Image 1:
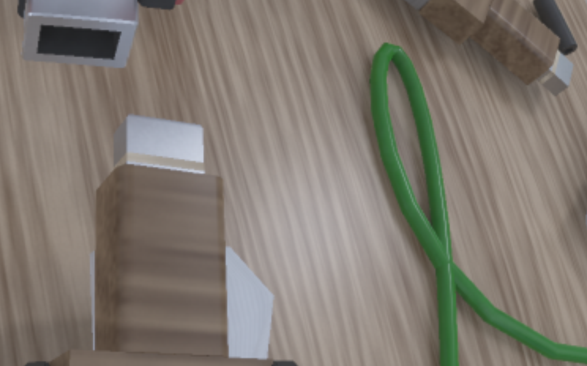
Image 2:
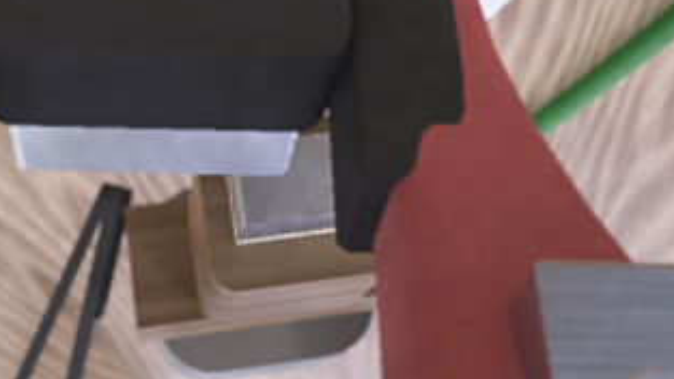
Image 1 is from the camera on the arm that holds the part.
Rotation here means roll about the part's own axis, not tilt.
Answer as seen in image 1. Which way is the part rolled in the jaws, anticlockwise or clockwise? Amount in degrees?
21° clockwise

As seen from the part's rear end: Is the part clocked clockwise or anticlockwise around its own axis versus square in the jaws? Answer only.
Clockwise
